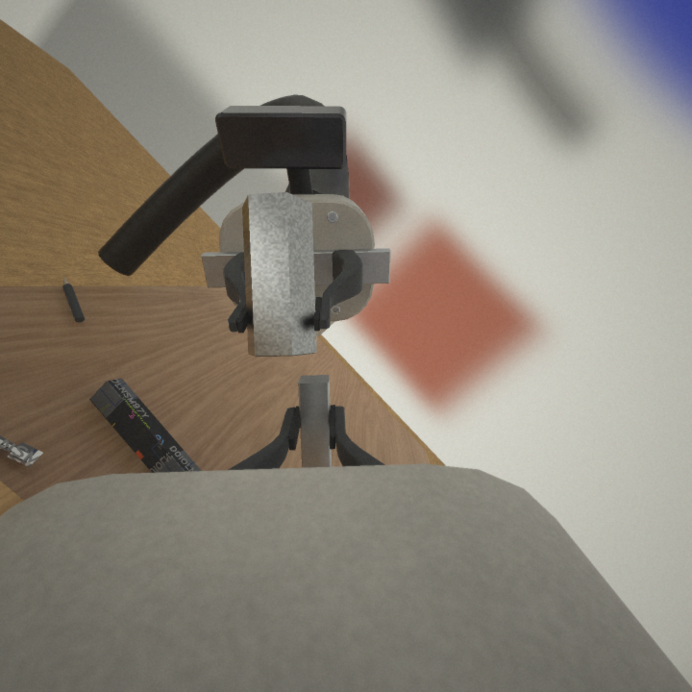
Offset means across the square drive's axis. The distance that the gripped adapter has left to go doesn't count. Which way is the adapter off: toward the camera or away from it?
Away from the camera, 2 mm.

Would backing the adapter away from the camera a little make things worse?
Yes

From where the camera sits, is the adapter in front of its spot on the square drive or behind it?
behind

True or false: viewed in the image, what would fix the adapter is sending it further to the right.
True

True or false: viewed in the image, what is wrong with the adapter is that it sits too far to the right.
False

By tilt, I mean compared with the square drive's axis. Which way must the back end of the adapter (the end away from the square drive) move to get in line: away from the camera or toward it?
Toward it

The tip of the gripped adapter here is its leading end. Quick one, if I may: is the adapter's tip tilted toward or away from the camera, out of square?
Toward

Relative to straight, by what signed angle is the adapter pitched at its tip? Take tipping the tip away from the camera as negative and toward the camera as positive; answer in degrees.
+8°
